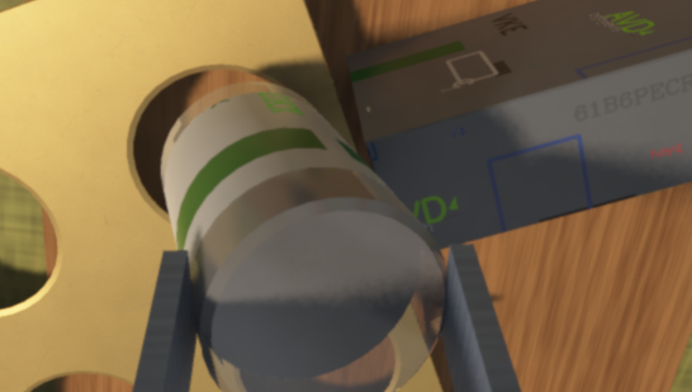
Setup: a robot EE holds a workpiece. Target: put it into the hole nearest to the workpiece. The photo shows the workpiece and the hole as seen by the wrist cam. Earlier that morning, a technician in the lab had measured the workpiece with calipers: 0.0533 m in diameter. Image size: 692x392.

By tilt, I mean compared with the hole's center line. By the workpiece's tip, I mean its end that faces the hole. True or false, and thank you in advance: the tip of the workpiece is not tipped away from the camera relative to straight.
False
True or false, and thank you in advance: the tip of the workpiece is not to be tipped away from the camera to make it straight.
True
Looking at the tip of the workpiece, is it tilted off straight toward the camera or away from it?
Away
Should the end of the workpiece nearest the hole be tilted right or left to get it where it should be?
right
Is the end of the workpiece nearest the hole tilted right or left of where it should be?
left
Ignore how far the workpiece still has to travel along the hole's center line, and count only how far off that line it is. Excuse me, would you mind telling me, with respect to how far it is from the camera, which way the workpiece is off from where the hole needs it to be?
Too near the camera
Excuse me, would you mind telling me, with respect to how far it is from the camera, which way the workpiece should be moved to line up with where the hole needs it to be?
Farther from the camera
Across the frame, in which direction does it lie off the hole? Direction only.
right
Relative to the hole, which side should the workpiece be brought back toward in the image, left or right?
Left
